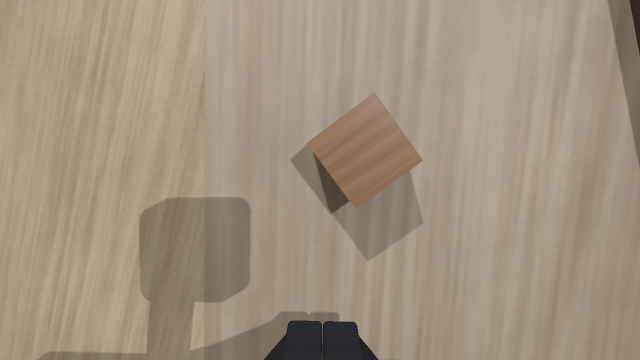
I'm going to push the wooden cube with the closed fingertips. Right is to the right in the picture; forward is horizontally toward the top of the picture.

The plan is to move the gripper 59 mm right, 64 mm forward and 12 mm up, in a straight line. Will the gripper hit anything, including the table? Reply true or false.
false

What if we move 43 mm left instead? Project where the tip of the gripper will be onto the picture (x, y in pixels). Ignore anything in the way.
[187, 334]
